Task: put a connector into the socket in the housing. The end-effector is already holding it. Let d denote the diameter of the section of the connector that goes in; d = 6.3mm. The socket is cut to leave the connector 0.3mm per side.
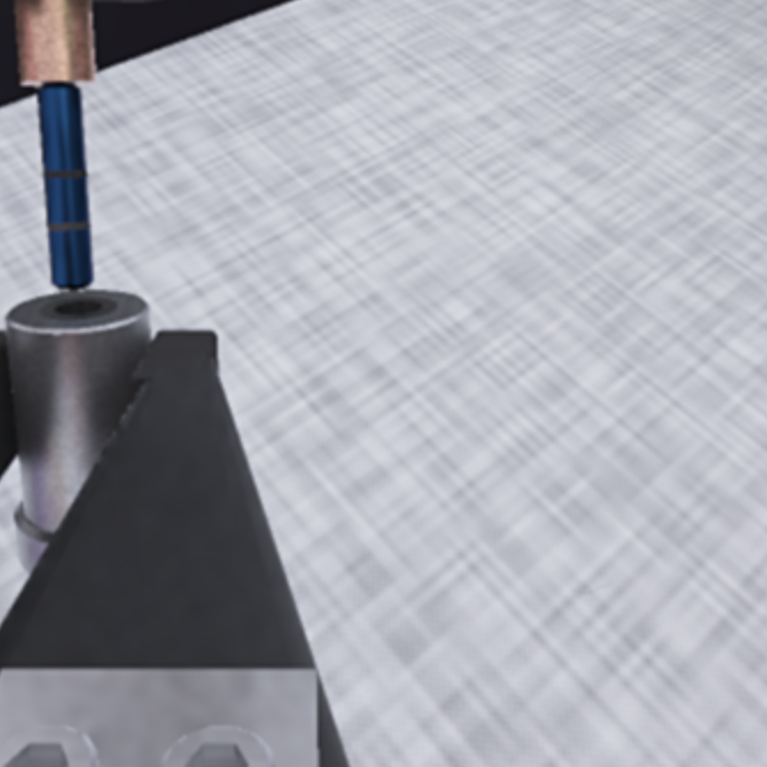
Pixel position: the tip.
[73, 288]
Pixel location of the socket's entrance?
[78, 308]
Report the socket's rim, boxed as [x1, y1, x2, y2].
[54, 301, 102, 315]
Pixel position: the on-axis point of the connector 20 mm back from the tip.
[63, 153]
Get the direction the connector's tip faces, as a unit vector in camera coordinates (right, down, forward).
[0.03, 0.99, 0.15]
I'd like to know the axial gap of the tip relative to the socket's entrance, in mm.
2
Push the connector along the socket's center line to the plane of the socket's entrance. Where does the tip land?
[74, 302]
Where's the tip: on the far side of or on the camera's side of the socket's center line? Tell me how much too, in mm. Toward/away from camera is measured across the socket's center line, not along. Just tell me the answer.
3 mm to the far side
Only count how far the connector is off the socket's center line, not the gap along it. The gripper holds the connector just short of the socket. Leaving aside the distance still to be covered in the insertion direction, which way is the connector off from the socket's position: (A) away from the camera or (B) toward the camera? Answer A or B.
A
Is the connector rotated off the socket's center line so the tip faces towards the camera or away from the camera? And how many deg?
7 degrees towards
